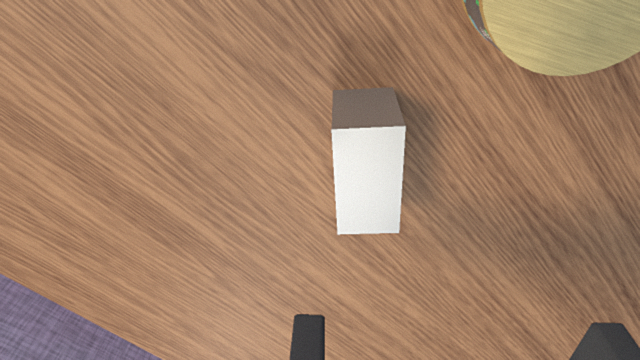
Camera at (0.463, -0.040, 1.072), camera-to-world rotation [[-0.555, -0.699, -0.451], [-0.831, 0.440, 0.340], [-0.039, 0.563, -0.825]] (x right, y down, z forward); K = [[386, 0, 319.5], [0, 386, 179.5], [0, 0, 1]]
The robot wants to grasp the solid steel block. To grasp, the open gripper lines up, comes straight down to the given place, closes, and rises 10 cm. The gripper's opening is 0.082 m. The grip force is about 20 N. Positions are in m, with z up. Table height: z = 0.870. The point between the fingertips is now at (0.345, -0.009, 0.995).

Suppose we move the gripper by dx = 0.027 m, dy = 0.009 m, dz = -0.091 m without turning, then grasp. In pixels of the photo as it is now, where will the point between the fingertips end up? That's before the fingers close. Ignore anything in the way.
(367, 153)

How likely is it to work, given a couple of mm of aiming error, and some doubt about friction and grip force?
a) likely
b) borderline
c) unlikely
a
